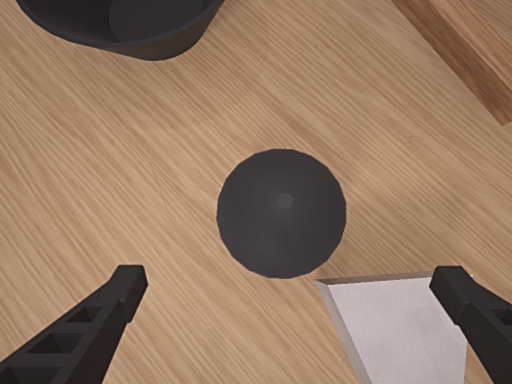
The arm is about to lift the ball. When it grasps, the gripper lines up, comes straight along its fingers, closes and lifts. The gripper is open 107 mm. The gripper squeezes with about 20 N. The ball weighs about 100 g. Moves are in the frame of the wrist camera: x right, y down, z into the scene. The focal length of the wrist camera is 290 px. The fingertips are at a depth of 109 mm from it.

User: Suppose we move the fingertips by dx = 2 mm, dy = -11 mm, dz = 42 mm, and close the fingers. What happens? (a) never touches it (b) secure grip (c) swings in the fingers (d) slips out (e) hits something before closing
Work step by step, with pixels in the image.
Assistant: Open fingertips: [181, 231] and [385, 231]
Their height above the table: 38 mm
Way in: clear.
The fingers overlap it by 25 mm from their tips.
Width at the pads: 64 mm
Once gripped, the pads press on it about 20° from head-on.
Weight: about 100 g
Center of mass: [280, 212]
The pads can hold that.
Answer: b

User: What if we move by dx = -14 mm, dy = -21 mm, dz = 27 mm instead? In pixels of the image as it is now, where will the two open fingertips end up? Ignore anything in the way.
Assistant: [140, 214] and [366, 214]

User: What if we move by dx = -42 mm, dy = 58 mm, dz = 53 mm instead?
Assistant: [106, 351] and [297, 353]

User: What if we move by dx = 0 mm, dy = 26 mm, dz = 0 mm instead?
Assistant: [146, 342] and [431, 345]
